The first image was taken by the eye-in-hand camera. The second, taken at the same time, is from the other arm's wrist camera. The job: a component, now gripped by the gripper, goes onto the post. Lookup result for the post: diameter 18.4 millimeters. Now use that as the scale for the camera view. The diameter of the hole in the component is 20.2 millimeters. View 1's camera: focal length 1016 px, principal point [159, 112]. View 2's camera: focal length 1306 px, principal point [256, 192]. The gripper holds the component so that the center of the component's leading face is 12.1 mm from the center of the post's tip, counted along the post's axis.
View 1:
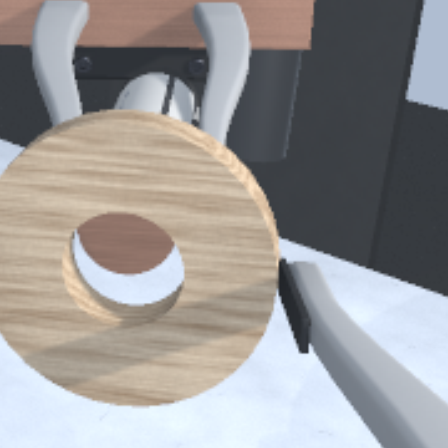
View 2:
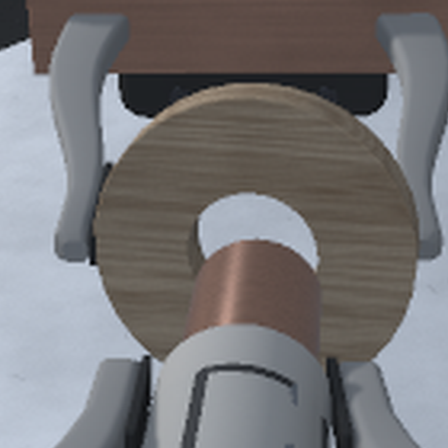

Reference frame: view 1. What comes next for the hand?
Tilt the component's rear end 5 degrees to the right and 5 degrees toward the viewer, pivoting on its leading end. Move the component 1.7 mm to the left. Then push it straight on.
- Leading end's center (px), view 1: [131, 250]
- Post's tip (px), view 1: [127, 226]
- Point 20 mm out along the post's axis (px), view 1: [117, 267]
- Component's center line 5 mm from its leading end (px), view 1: [125, 263]
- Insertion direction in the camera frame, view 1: [0.05, -0.22, 0.97]
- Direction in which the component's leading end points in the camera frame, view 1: [0.16, -0.28, 0.95]
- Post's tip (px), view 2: [257, 295]
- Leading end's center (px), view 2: [252, 255]
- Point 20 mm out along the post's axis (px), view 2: [266, 232]
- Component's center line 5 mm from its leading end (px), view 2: [257, 242]
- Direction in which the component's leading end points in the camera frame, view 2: [-0.18, 0.36, -0.92]
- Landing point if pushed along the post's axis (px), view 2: [245, 295]
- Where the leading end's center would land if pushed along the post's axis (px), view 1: [136, 227]

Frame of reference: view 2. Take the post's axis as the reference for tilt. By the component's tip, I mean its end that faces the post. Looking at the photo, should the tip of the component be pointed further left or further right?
It should be pointed further right.
